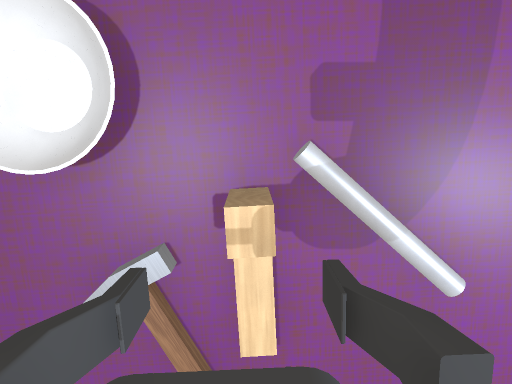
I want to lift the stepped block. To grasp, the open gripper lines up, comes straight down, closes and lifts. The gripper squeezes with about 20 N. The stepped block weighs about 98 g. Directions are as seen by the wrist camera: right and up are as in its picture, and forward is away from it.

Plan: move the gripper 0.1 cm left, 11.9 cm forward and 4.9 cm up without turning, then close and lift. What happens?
It's held firmly, and lifts cleanly.

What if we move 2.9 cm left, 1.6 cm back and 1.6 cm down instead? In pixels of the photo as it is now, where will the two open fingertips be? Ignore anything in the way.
(71, 334) and (264, 326)

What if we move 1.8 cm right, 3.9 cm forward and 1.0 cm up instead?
(199, 252) and (339, 247)
